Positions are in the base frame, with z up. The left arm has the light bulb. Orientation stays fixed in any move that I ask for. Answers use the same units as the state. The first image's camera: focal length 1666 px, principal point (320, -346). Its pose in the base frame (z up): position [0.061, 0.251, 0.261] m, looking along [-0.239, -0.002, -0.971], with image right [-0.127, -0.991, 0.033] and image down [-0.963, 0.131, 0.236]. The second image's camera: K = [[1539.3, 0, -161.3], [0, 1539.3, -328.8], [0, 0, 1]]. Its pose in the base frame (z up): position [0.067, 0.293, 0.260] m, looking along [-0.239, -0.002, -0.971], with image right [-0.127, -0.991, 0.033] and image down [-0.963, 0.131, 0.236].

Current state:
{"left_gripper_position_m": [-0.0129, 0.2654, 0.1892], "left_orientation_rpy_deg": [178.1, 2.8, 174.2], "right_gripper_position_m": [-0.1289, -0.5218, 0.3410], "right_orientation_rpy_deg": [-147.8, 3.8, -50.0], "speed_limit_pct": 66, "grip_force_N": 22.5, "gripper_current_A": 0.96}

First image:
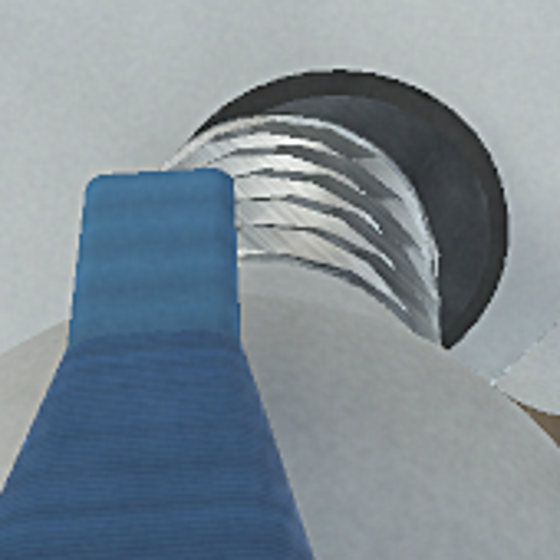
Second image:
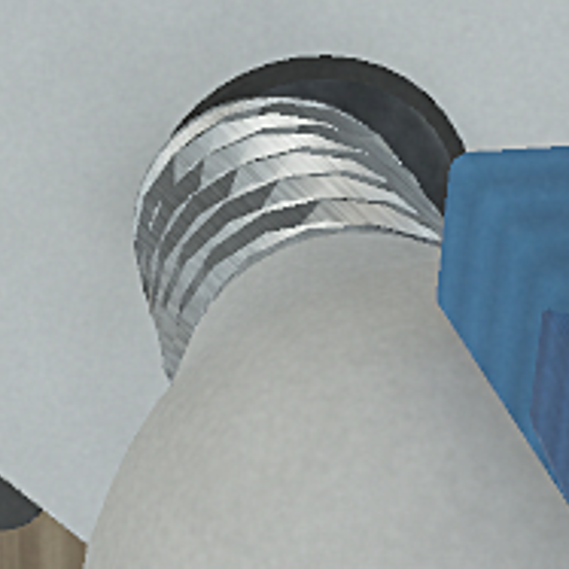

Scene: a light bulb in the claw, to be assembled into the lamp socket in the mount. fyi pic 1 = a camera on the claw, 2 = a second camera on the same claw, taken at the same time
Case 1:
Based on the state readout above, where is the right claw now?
[-0.1289, -0.5218, 0.3410]

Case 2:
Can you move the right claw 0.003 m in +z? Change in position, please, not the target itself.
[0.0000, 0.0000, 0.0030]
